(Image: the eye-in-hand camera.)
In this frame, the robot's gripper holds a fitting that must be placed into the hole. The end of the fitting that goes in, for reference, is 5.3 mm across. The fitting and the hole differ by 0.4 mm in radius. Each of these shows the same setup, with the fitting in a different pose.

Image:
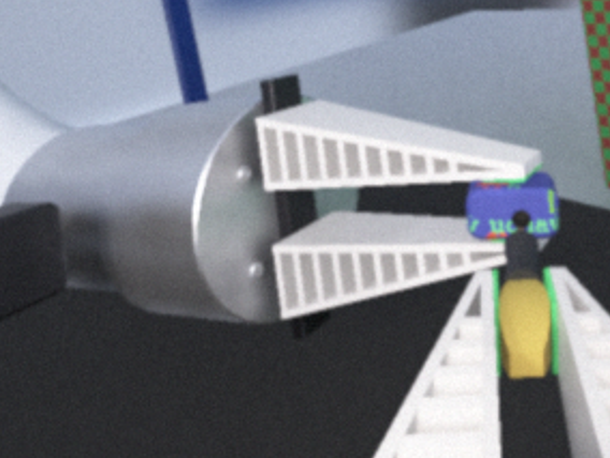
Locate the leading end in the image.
[520, 237]

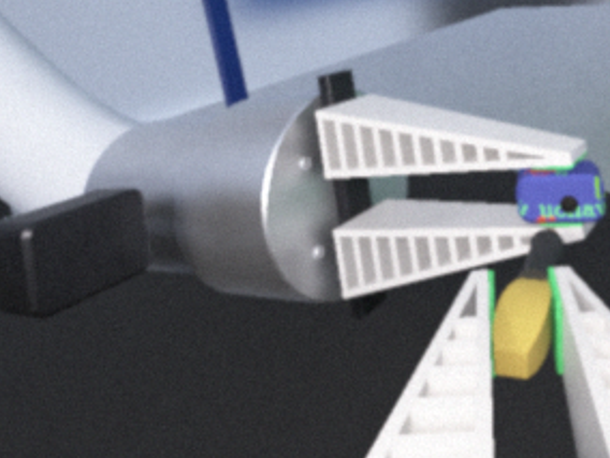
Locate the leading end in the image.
[550, 236]

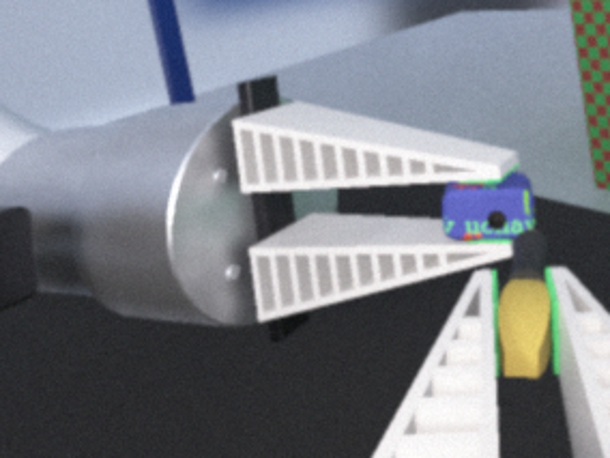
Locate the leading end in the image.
[531, 237]

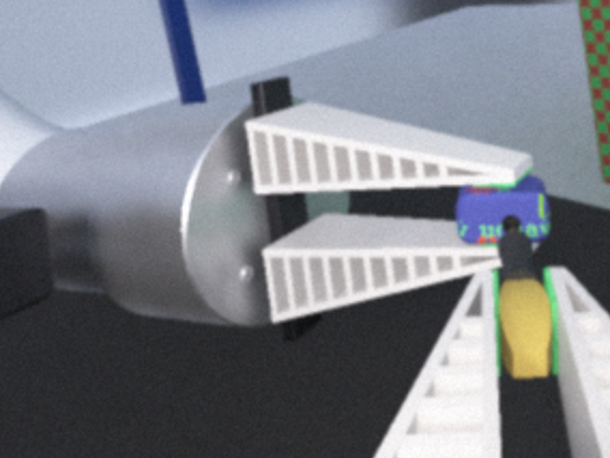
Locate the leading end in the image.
[513, 237]

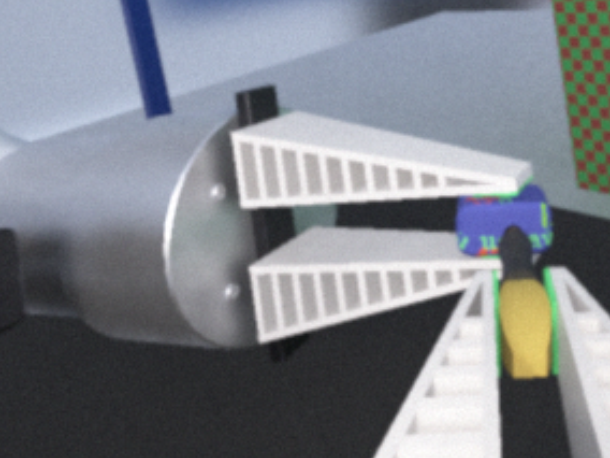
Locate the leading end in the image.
[513, 237]

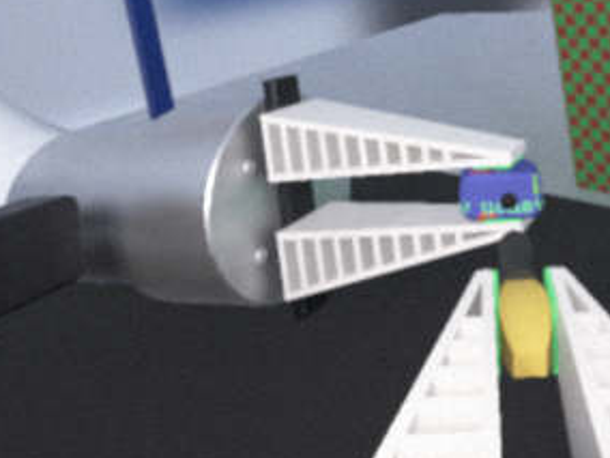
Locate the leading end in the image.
[513, 237]
